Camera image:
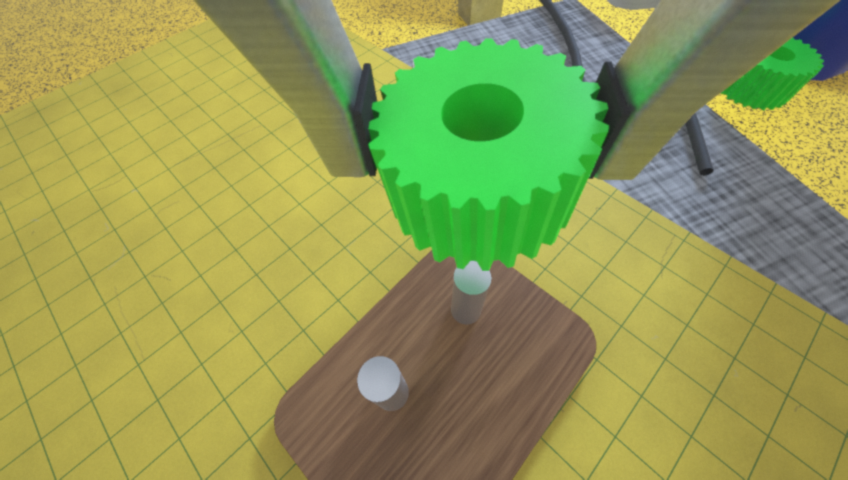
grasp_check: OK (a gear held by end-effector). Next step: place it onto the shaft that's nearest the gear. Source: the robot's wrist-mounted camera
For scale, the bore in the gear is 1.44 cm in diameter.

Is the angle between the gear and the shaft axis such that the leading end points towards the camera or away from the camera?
away
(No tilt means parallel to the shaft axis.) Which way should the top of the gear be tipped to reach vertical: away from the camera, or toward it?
away
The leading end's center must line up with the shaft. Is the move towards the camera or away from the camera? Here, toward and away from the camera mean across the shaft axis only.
towards
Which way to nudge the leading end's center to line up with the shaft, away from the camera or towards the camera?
towards
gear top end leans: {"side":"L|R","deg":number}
{"side":"L","deg":4}
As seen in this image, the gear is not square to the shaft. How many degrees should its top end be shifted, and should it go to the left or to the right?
4 degrees, to the right
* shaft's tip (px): [472, 277]
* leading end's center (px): [479, 188]
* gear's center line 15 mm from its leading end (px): [481, 142]
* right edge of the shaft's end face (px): [491, 280]
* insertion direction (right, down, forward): [0.04, 0.50, 0.86]
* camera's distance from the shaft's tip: 12.1 cm
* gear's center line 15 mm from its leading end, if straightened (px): [487, 140]
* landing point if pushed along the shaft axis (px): [466, 270]
